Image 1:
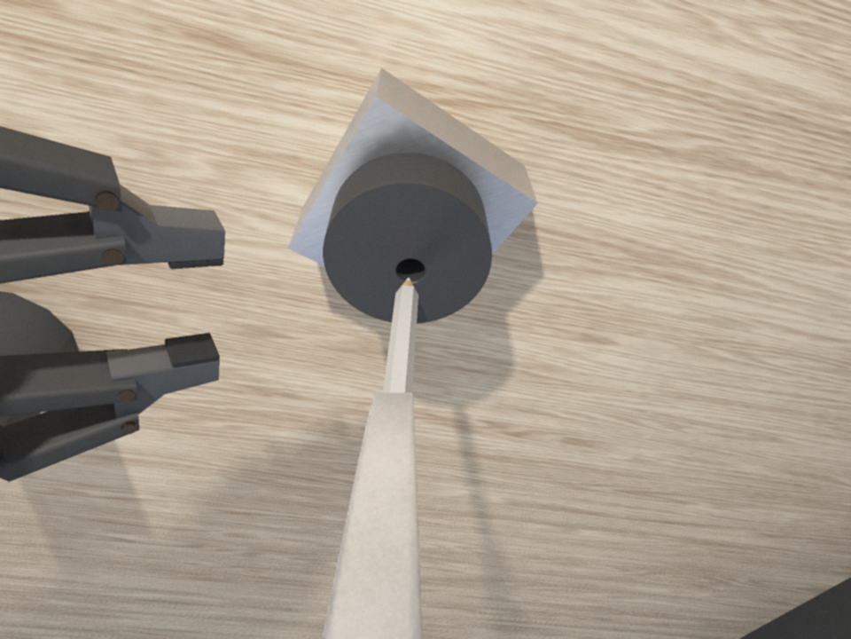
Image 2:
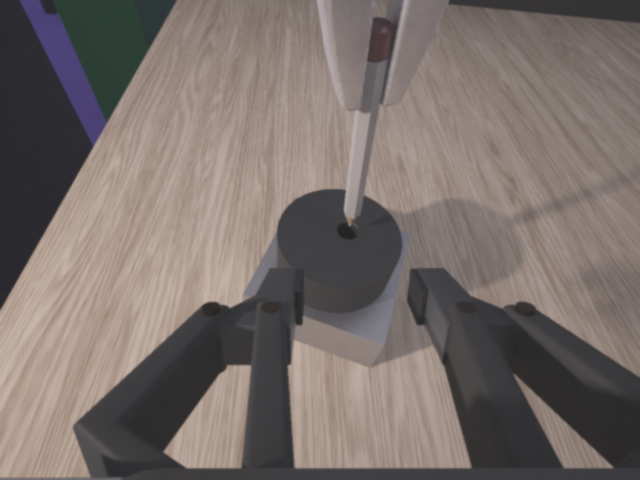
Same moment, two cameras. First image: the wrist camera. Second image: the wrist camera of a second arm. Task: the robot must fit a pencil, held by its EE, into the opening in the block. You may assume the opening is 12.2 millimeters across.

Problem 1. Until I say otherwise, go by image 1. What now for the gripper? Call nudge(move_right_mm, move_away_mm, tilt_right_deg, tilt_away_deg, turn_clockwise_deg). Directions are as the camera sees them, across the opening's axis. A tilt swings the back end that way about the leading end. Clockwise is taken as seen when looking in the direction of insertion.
nudge(0.8, -0.1, 2, 5, 0)
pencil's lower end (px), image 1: (408, 279)
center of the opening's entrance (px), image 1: (410, 271)
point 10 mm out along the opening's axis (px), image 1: (410, 285)
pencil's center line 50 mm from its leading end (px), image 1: (400, 357)
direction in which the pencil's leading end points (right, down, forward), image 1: [0.03, -0.59, 0.81]
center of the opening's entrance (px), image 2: (348, 230)
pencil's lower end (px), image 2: (350, 225)
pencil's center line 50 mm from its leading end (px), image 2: (360, 155)
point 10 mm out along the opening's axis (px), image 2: (351, 218)
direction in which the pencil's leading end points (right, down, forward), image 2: [-0.01, 0.57, 0.82]
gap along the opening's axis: 5.4 mm
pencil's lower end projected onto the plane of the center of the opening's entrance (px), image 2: (348, 231)
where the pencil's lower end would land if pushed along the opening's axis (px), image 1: (408, 271)
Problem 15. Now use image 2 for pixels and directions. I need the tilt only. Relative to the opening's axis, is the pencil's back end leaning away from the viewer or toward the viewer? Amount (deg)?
toward, 4 deg
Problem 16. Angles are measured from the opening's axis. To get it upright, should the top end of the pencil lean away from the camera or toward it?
away
